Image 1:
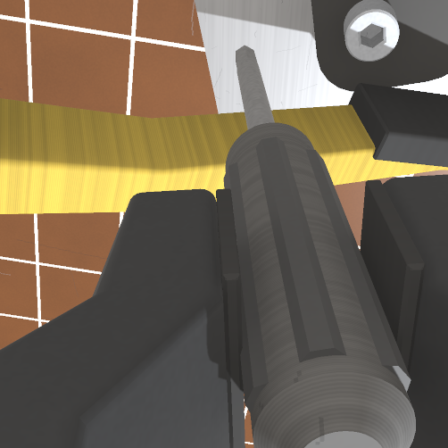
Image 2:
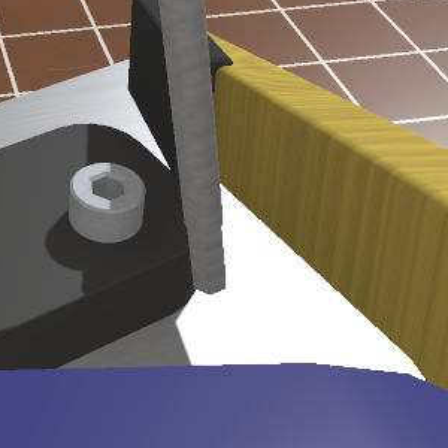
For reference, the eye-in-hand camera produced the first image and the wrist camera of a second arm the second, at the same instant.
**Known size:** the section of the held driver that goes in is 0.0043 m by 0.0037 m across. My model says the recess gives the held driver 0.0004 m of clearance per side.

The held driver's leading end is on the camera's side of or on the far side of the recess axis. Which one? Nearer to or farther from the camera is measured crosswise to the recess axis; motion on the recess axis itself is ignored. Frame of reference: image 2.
Camera's side

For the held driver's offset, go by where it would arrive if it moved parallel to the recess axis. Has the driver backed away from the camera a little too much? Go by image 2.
No

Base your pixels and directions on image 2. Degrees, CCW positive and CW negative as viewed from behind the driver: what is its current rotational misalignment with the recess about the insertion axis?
-9°

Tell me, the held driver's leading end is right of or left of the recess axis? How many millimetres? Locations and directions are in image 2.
14.5 mm right

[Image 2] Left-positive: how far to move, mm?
14.5 mm

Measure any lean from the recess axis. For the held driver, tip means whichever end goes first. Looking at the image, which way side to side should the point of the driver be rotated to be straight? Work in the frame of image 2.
Left
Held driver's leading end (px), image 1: [244, 55]
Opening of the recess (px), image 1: [372, 36]
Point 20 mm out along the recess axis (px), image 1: [381, 81]
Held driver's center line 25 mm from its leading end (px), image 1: [253, 93]
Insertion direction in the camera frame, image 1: [0.09, -0.70, 0.71]
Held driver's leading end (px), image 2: [210, 283]
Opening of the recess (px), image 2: [107, 185]
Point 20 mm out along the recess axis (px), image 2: [116, 71]
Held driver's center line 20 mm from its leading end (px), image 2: [196, 152]
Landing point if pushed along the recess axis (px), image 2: [204, 315]
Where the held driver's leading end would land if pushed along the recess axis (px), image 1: [245, 43]
